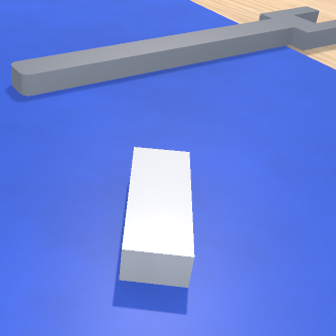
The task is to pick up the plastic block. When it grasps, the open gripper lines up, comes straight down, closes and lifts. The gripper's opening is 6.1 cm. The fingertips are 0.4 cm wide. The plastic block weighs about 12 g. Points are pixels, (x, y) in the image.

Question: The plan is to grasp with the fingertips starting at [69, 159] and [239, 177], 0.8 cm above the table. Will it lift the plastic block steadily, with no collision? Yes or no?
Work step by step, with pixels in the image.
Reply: Way in: clear.
The fingers overlap it by 0.4 cm from their tips.
Width at the pads: 1.9 cm
Once gripped, the pads press on it head-on.
Weight: about 12 g
Center of mass: [157, 209], 2.2 cm horizontally from the middle of where it's gripped
The pads can hold that.
Answer: Yes
